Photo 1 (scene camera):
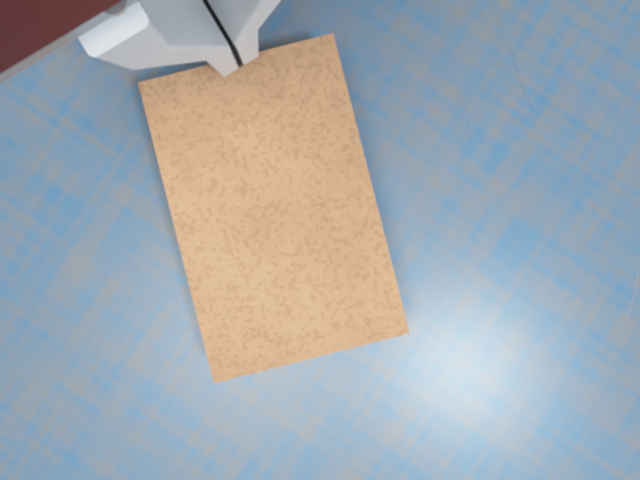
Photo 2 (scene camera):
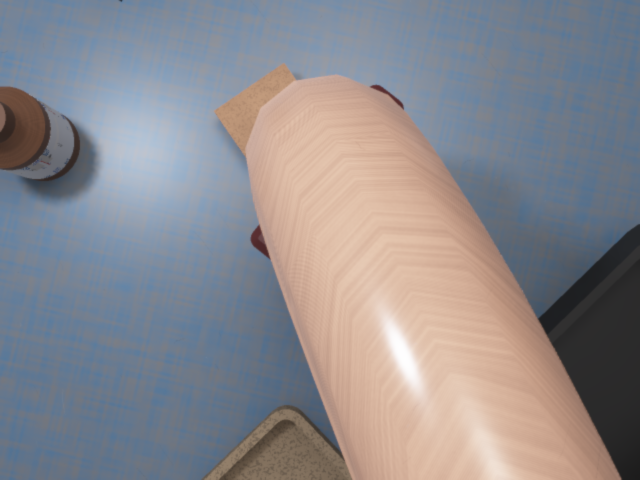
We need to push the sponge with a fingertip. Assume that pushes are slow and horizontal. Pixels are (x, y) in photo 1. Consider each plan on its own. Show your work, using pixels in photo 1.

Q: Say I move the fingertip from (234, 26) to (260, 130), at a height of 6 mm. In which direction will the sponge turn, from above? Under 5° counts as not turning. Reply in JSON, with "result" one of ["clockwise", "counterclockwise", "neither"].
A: Center of mass: (276, 210)
Looking along the push, its line passes 1 mm left of the center of mass.
That leaves almost no lever to turn it.
Answer: {"result": "neither"}

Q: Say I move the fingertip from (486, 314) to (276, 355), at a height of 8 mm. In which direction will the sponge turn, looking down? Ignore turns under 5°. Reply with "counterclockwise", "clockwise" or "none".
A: Center of mass: (276, 210)
Looking along the push, its line passes 48 mm left of the center of mass.
Pushing on the left turns it clockwise.
Answer: clockwise

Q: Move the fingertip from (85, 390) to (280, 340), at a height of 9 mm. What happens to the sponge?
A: Center of mass: (276, 210)
Looking along the push, its line passes 42 mm right of the center of mass.
Pushing on the right turns it counterclockwise.
Answer: It slides, and turns counterclockwise by about 20° (seen from above).

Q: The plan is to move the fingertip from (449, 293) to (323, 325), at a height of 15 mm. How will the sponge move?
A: Center of mass: (276, 210)
Looking along the push, its line passes 40 mm left of the center of mass.
Pushing on the left turns it clockwise.
Answer: It slides, and turns clockwise by about 25° (seen from above).

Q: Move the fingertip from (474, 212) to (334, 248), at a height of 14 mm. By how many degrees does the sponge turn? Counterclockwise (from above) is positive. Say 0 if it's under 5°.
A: Center of mass: (276, 210)
Looking along the push, its line passes 17 mm left of the center of mass.
Pushing on the left turns it clockwise.
Answer: -13
